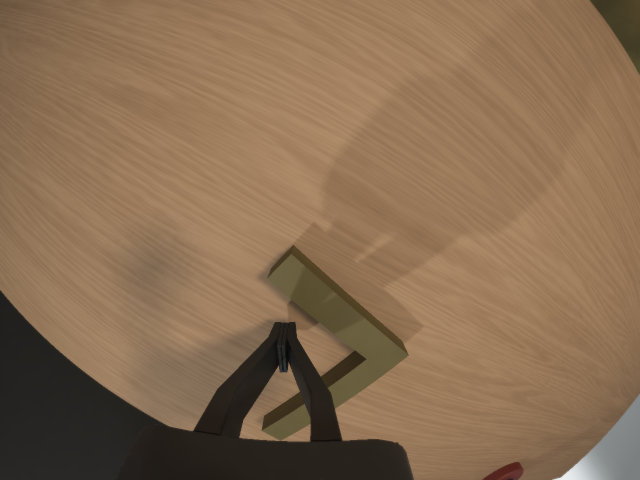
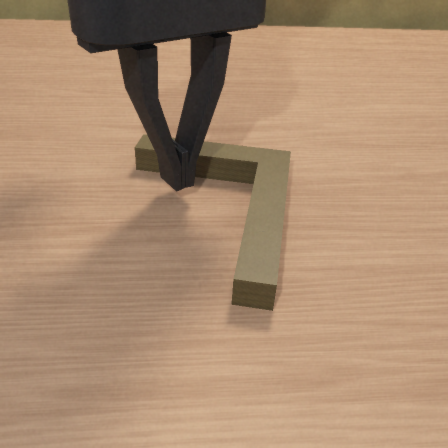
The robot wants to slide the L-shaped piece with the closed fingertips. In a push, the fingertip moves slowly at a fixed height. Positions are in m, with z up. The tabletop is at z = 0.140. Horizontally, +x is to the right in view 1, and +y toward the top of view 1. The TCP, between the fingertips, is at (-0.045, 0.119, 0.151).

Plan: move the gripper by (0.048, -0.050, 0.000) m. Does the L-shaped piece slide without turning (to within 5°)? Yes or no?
Yes
